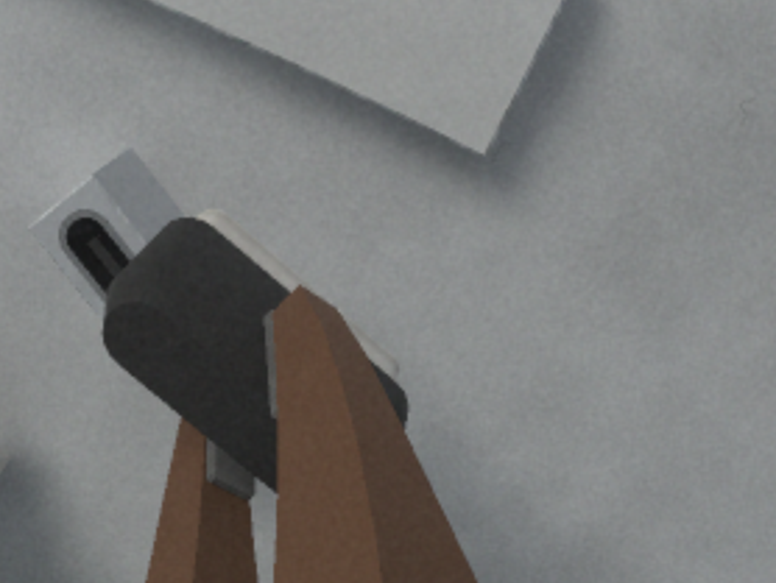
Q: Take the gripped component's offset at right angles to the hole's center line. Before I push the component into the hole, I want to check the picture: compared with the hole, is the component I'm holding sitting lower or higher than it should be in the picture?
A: higher

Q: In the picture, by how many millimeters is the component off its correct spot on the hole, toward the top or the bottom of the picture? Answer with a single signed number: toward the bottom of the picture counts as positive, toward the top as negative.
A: -6 mm

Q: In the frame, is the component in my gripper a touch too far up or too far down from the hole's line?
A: up

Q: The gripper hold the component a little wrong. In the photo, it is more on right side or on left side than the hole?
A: Right side

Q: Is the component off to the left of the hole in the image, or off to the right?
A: It's off to the right.

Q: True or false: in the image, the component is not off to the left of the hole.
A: True

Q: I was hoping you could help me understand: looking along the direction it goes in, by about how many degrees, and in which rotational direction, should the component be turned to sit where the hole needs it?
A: 13° clockwise

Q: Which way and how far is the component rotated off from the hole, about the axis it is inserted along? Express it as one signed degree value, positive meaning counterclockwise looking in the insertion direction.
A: +13°

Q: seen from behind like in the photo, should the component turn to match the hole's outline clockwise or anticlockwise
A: clockwise
